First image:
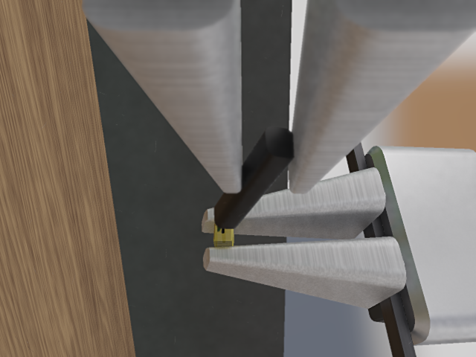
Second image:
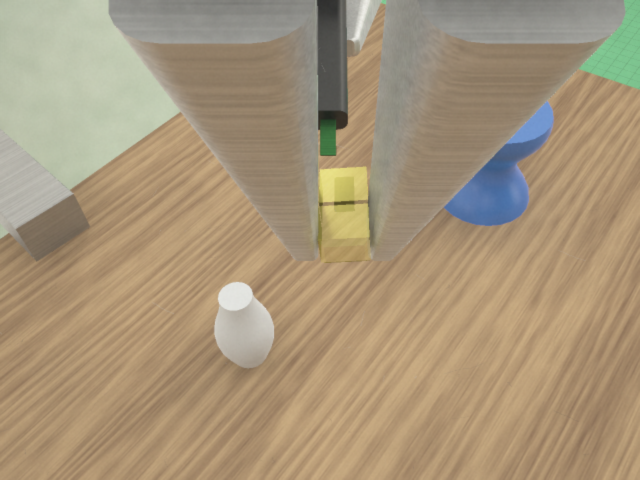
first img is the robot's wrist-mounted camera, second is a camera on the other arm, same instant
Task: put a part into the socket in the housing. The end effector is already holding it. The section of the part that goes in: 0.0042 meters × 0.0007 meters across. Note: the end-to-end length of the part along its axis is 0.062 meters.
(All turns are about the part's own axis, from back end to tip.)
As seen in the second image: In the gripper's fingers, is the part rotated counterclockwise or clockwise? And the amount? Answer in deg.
Clockwise, 6 deg
